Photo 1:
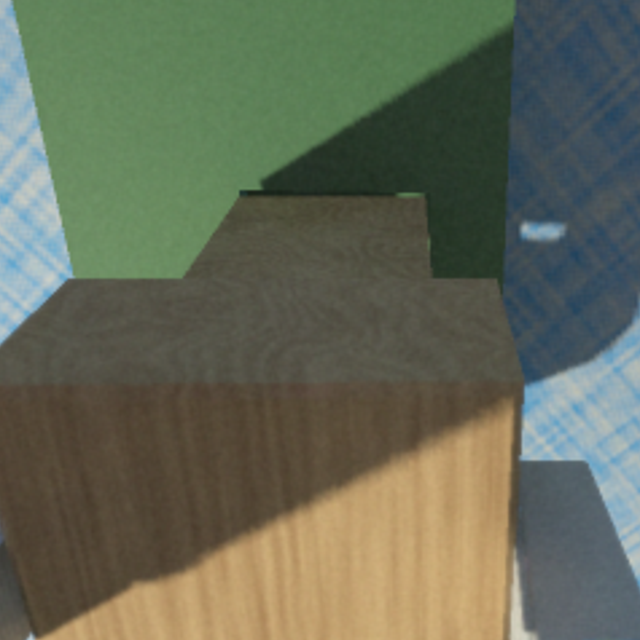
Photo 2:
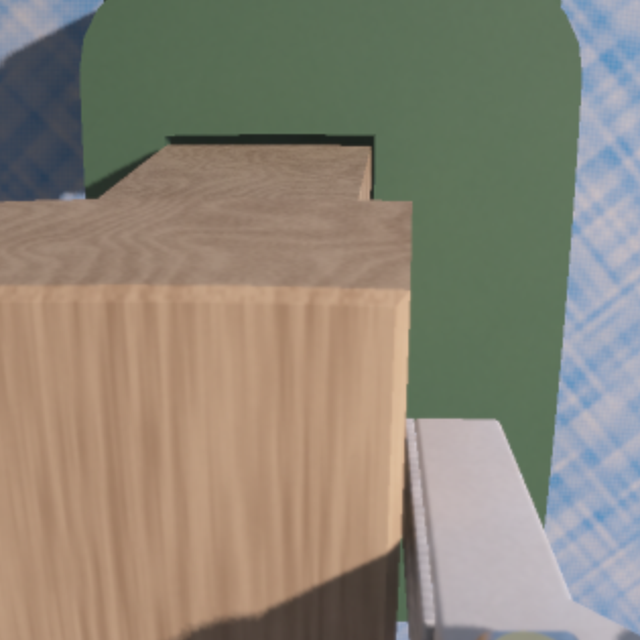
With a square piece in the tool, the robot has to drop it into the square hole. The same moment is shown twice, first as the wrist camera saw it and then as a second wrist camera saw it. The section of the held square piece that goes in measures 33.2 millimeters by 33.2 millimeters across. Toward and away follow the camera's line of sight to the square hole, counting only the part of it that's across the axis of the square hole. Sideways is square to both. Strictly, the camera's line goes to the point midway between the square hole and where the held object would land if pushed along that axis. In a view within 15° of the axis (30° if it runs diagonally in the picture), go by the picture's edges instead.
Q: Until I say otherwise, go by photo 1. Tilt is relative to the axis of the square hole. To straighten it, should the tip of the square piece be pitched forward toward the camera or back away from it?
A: The tip should be pitched forward toward the camera.

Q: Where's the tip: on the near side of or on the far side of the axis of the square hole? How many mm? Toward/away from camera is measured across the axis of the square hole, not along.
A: 0 mm
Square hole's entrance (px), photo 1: [340, 285]
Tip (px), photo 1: [338, 288]
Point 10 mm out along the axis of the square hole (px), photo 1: [334, 302]
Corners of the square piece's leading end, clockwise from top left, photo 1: [238, 196], [425, 196], [426, 370], [258, 371]
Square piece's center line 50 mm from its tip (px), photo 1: [316, 393]
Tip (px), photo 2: [268, 243]
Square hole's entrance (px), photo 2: [269, 235]
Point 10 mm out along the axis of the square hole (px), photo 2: [265, 249]
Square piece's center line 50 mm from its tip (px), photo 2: [217, 344]
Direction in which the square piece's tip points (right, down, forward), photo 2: [0.06, -0.48, 0.87]
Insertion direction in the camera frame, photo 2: [0.00, -0.46, 0.89]
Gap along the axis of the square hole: 3 mm
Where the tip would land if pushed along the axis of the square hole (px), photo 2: [270, 238]
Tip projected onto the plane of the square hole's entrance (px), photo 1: [340, 282]

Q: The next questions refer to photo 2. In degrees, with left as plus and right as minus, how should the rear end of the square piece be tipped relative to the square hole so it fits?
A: -3°

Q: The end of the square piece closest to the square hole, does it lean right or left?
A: It leans right.
